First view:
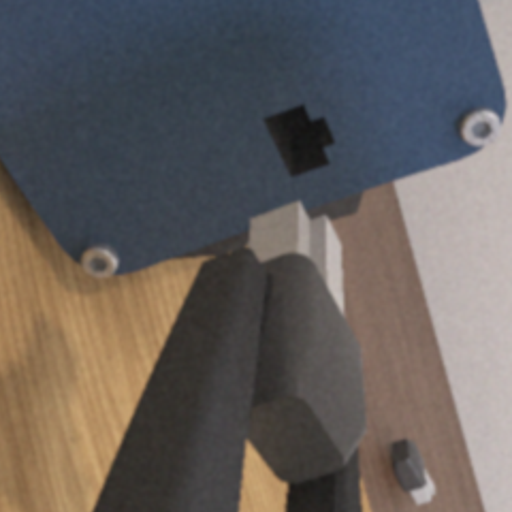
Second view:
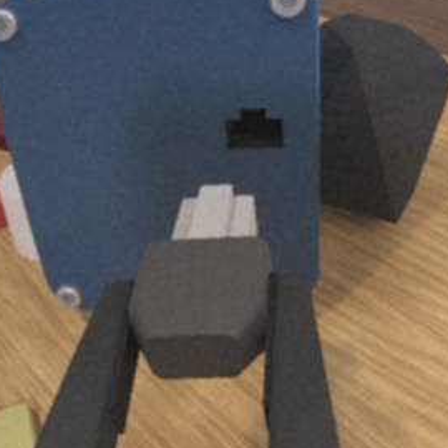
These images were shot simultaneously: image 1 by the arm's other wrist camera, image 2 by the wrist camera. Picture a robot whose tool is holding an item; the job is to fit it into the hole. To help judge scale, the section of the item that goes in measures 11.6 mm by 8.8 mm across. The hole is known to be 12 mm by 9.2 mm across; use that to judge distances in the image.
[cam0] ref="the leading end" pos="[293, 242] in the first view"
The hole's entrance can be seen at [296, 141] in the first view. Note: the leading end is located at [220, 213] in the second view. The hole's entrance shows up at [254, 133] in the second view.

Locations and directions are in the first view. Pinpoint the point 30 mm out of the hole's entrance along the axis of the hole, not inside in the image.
[293, 251]
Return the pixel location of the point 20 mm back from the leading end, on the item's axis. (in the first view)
[291, 348]
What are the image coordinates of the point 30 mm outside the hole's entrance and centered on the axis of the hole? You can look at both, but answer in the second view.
[241, 211]
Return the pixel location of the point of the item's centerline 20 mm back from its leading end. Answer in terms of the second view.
[205, 289]
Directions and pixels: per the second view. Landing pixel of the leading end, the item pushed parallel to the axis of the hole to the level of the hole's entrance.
[238, 127]
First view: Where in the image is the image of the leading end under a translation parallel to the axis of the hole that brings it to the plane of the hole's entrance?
[298, 122]
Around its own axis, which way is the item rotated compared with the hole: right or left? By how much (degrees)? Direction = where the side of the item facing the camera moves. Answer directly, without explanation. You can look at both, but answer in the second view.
1 degree left
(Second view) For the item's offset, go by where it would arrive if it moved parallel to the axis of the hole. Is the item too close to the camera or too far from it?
Too close
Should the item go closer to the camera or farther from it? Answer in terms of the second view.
Farther
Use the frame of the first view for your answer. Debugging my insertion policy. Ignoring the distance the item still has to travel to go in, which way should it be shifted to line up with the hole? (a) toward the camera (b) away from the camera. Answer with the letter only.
b
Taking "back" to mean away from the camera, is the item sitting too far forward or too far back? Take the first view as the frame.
too far forward
